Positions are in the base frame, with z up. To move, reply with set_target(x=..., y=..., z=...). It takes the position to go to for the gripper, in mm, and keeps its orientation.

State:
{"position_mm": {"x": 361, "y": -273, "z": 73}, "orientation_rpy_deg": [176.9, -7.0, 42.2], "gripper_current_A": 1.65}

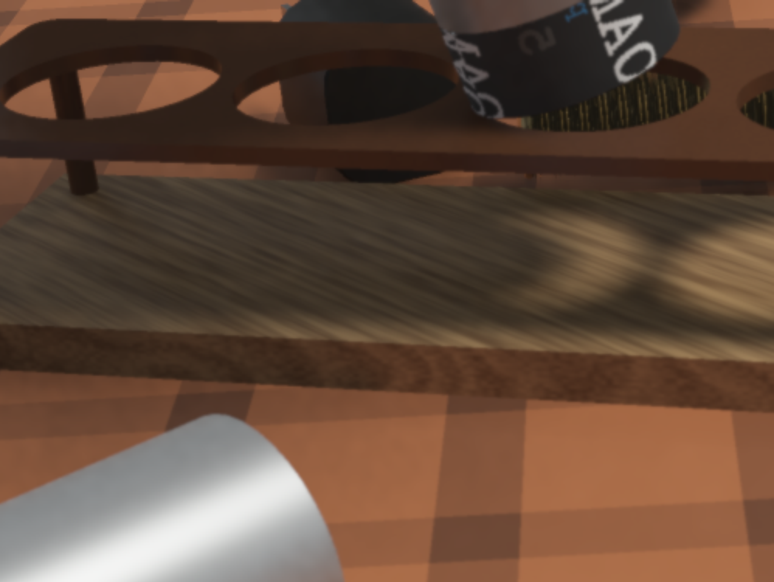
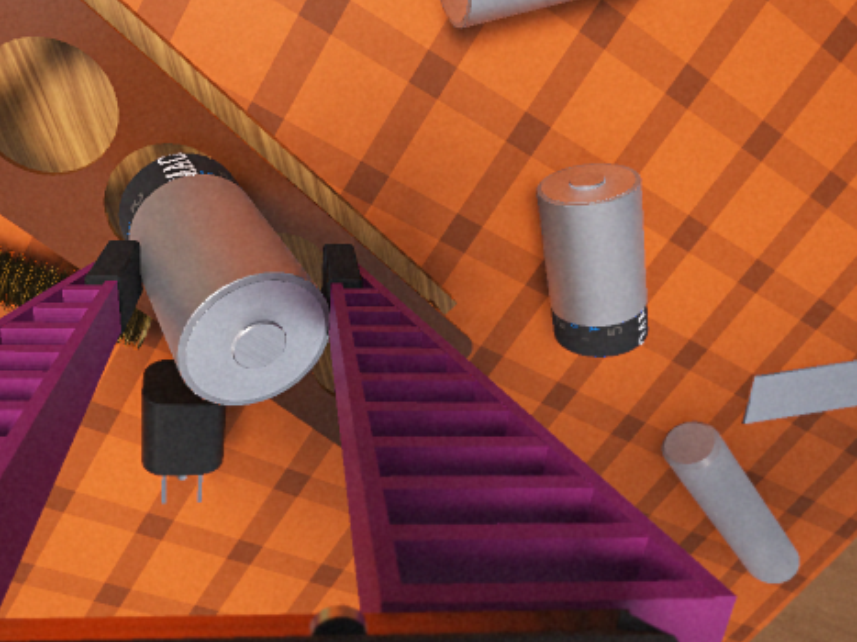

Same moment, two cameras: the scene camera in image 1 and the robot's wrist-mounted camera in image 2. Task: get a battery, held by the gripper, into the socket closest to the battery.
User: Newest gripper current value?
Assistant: 1.65 A
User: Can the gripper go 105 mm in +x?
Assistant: set_target(x=466, y=-273, z=73)
